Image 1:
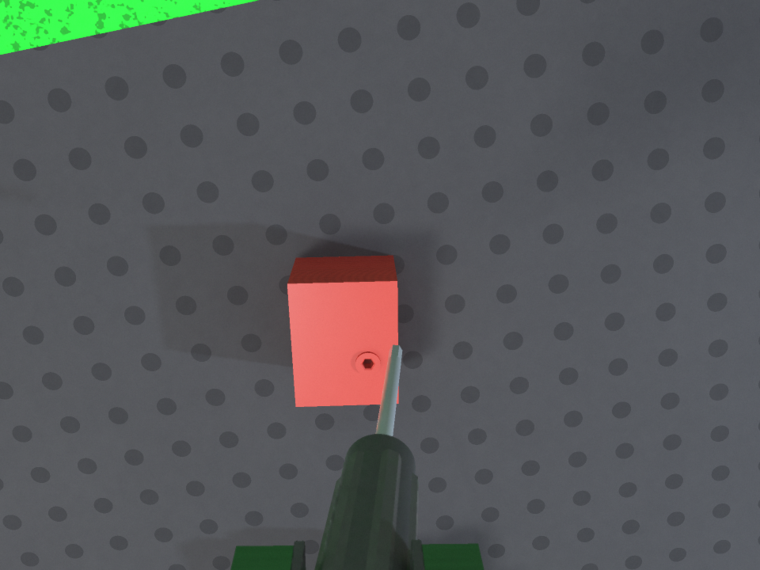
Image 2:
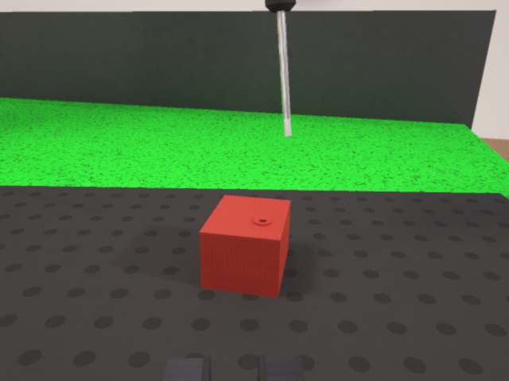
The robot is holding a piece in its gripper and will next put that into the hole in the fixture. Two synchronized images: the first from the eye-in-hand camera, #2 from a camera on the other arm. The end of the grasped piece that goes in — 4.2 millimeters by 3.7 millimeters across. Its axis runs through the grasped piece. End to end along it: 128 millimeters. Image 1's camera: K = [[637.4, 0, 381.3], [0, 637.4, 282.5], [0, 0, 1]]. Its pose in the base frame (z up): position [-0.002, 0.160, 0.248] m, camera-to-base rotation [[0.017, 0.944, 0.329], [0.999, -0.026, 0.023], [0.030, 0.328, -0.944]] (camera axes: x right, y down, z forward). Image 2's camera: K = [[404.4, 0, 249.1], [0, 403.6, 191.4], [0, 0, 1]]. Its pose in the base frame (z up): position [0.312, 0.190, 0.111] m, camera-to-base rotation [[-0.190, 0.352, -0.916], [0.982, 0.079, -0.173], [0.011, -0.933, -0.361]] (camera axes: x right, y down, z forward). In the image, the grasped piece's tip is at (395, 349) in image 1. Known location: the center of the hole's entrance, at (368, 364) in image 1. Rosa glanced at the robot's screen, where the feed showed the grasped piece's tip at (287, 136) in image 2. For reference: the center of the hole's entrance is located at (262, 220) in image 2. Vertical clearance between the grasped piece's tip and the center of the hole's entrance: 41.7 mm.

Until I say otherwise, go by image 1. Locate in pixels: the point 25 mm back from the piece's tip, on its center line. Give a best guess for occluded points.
(391, 382)

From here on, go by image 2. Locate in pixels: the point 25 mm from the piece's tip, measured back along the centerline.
(285, 91)

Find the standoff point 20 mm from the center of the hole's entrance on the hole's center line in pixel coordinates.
(263, 186)

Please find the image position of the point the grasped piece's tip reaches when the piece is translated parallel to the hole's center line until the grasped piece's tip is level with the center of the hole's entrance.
(284, 203)

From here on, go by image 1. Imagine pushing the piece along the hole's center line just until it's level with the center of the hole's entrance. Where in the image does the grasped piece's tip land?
(390, 304)

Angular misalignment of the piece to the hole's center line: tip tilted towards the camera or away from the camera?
Away

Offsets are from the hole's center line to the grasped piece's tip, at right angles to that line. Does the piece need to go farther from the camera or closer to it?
Farther from the camera, by 25.2 mm.

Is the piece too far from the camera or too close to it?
Too close to the camera, by 25.2 mm.

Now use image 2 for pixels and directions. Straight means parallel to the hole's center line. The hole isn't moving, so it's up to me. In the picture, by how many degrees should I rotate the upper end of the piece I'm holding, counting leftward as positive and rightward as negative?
-6°

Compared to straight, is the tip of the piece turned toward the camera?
Yes

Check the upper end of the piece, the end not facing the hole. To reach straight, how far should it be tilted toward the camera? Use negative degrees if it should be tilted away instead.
4°
